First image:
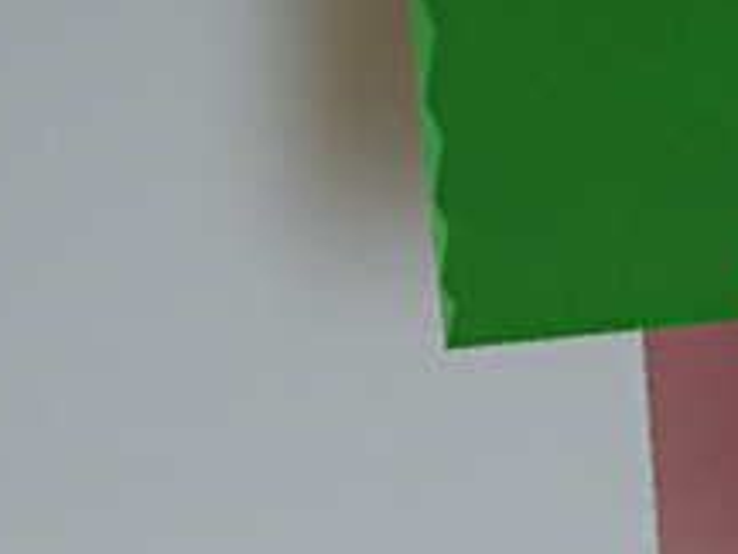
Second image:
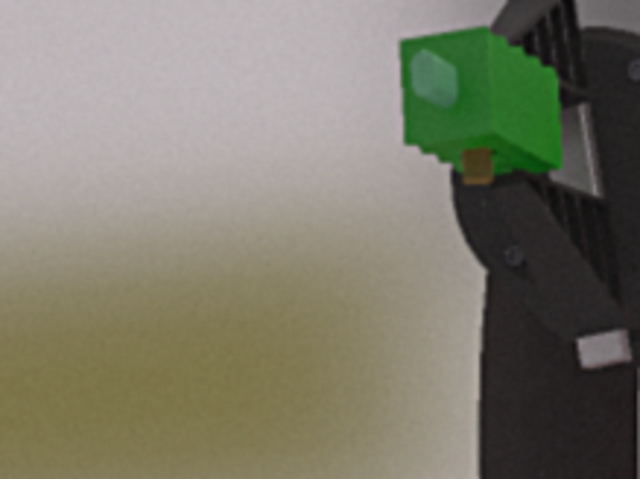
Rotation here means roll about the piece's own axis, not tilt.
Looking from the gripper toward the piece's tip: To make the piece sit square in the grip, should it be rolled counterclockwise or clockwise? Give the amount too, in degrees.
clockwise, 6°
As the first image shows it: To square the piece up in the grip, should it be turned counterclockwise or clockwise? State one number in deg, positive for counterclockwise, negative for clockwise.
-6
